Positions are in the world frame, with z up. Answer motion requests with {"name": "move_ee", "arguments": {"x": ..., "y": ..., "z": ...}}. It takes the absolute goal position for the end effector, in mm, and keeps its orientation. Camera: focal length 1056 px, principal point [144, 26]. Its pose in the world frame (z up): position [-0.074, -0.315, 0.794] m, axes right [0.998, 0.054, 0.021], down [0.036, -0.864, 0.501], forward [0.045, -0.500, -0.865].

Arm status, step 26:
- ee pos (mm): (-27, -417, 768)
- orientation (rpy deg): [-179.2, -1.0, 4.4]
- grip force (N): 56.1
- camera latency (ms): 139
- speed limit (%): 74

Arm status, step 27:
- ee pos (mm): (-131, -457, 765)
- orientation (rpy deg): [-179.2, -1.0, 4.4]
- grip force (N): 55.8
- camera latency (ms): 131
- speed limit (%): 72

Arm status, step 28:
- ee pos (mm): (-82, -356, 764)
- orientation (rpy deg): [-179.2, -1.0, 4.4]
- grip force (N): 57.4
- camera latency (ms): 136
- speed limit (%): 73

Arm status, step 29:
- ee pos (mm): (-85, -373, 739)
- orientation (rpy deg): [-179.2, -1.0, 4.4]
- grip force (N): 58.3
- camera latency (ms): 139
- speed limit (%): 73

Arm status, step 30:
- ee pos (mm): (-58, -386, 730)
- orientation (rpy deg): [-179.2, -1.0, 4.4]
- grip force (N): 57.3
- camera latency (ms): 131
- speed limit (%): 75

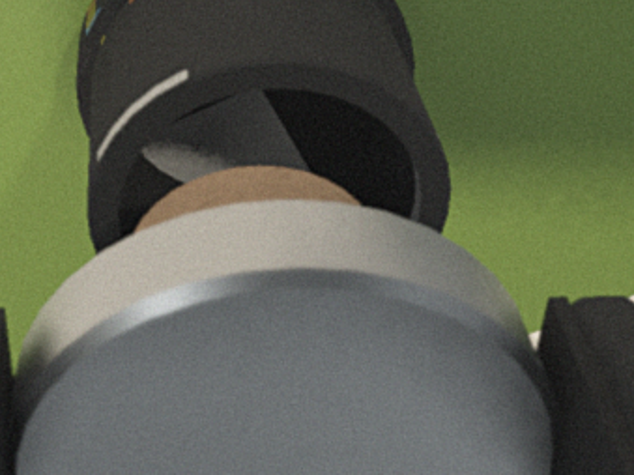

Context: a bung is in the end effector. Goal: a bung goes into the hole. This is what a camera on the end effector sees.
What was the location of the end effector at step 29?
(-85, -373, 739)
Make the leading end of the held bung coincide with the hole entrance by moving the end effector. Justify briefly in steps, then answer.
Now at (-58, -386, 730)
Move by (3, 0, -8)
x: -58 + 3 = -55
y: -386 + 0 = -386
z: 730 - 8 = 722
=> {"name": "move_ee", "arguments": {"x": -55, "y": -386, "z": 722}}
